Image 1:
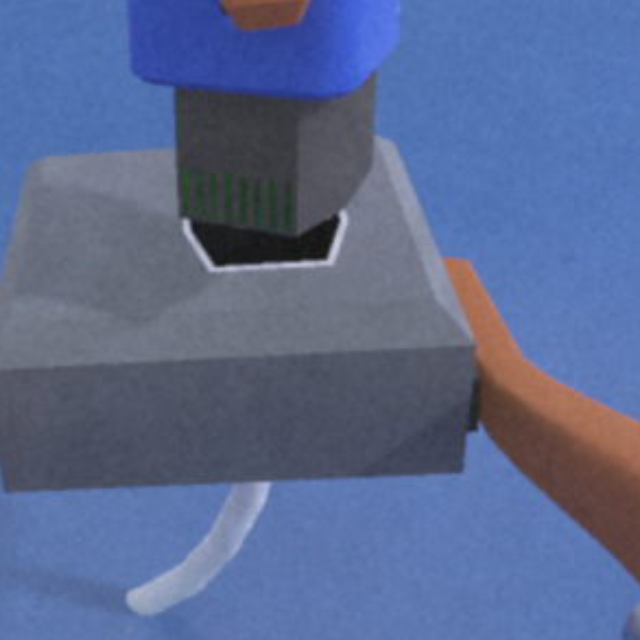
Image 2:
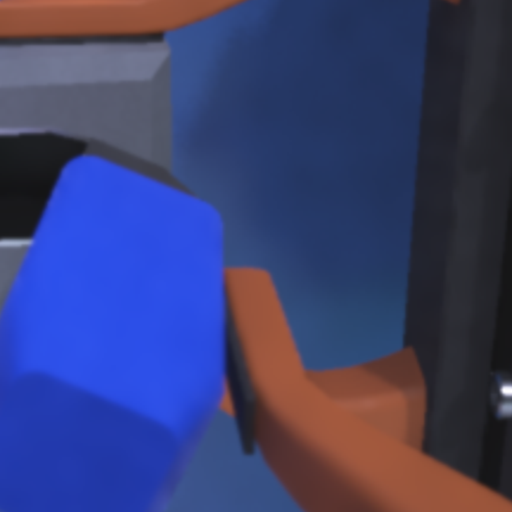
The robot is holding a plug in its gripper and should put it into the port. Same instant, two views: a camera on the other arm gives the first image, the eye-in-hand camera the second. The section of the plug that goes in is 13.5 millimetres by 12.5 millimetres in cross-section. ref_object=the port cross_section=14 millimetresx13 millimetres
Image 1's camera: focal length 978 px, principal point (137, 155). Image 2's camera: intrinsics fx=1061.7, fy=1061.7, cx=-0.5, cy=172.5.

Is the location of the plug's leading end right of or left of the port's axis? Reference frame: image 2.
Right
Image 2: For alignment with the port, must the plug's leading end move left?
Yes
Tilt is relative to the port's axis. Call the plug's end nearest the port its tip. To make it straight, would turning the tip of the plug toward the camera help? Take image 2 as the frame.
Yes
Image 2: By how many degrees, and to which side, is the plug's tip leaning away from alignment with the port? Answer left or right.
8 degrees, right
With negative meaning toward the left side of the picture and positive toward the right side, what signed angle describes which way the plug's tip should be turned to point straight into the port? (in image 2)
-8°
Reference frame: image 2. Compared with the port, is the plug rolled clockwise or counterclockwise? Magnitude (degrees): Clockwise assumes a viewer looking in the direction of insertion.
24 degrees clockwise
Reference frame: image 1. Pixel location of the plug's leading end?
(267, 192)
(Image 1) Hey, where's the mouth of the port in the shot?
(263, 216)
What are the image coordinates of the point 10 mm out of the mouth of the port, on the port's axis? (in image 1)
(260, 115)
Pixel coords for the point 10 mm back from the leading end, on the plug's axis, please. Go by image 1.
(267, 63)
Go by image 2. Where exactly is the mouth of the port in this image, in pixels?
(41, 186)
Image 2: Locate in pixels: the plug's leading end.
(128, 212)
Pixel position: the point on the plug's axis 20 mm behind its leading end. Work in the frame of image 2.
(110, 292)
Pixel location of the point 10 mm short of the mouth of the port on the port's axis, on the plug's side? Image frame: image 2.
(40, 221)
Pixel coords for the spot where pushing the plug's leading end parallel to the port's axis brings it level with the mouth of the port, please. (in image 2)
(122, 184)
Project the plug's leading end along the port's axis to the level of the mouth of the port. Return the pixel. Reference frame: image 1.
(270, 281)
